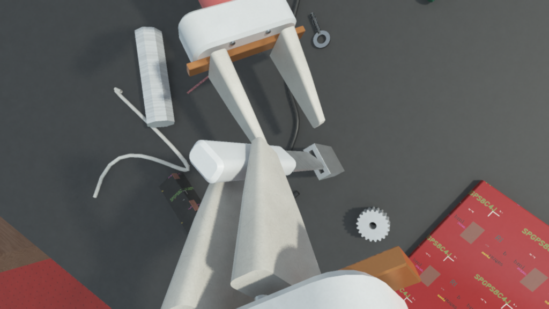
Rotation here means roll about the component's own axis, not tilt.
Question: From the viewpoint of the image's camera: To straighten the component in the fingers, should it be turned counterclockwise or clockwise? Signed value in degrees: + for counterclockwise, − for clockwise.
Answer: -21

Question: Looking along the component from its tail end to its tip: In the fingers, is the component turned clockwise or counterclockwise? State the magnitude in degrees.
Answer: 21° counterclockwise

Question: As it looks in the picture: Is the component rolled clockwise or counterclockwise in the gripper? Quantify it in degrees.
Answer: 21° counterclockwise
